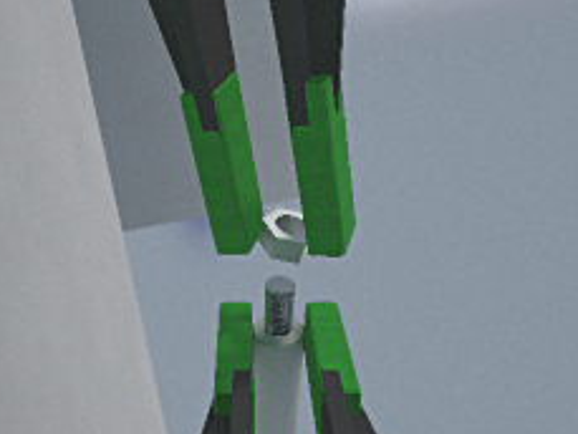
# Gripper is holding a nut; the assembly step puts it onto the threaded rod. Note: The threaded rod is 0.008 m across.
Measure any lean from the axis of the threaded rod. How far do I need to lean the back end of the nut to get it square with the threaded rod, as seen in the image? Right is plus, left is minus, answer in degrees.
-12°
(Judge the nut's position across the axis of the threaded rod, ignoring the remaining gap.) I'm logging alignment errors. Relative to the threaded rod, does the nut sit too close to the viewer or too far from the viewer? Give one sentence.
It sits too far from the viewer.
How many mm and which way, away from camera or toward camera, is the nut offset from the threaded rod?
3.4 mm away from the camera.
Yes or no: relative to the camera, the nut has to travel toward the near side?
Yes
